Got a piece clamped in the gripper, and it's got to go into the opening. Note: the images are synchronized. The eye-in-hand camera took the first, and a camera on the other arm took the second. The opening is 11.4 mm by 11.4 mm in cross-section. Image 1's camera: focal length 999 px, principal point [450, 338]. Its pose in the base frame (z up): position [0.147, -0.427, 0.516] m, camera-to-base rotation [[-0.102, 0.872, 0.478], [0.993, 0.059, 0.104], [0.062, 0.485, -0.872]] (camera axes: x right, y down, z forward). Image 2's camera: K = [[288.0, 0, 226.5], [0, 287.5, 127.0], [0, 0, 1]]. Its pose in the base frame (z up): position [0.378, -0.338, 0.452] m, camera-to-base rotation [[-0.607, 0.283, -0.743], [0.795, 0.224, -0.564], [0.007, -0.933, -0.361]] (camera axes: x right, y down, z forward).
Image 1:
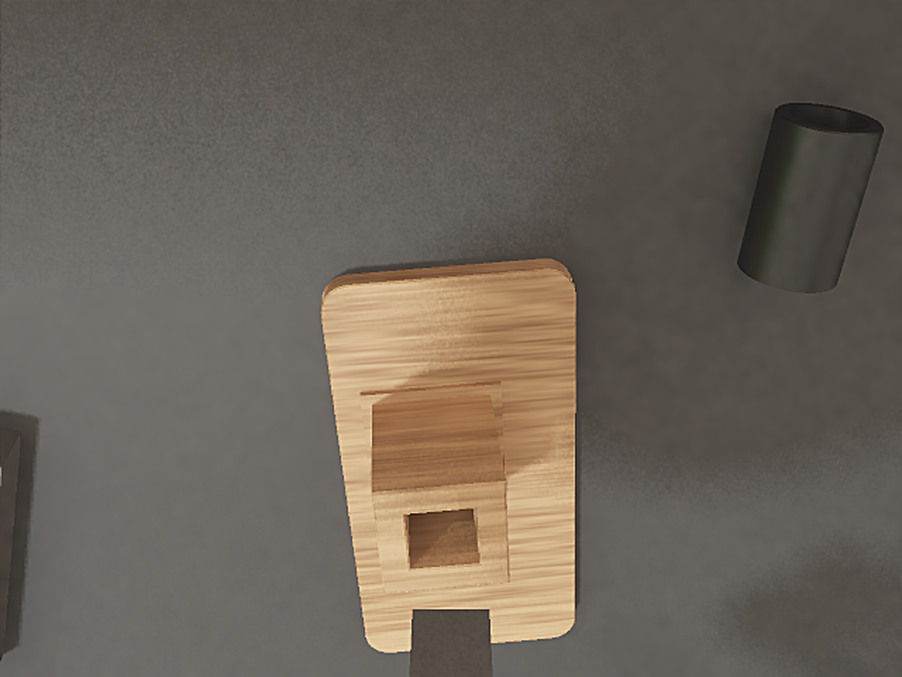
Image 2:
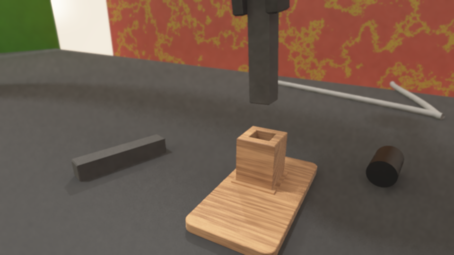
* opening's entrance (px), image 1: [443, 540]
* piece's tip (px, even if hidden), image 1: [451, 633]
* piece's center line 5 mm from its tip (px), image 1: [451, 660]
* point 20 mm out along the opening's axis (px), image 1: [450, 633]
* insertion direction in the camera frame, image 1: [-0.06, -0.49, 0.87]
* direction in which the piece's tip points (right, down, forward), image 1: [0.00, -0.49, 0.87]
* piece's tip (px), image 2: [263, 101]
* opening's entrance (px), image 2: [262, 135]
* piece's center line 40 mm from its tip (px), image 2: [263, 18]
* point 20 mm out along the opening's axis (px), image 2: [264, 99]
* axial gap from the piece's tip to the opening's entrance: 19.0 mm
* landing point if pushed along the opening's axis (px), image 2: [261, 135]
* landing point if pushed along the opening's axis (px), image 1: [443, 545]

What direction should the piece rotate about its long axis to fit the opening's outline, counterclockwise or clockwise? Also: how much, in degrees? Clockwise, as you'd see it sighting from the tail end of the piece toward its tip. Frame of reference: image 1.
counterclockwise, 3°

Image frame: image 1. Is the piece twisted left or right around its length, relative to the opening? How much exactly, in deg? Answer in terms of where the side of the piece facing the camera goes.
right, 3°

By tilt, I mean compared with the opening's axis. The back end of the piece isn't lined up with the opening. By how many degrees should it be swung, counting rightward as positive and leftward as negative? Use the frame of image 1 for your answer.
+4°

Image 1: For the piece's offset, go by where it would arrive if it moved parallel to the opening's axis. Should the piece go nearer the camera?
Yes

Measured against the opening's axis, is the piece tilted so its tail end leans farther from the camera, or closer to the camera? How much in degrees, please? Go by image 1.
0°
